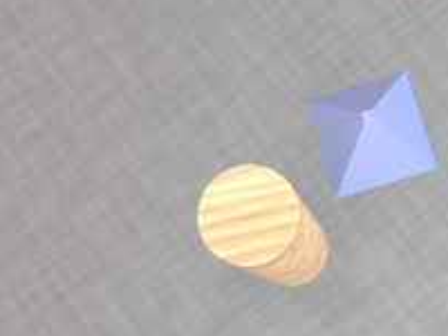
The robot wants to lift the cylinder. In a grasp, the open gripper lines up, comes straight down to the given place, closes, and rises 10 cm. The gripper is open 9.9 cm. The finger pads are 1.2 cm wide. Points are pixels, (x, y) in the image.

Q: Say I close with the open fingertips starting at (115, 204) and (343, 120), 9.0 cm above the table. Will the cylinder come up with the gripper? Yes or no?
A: No
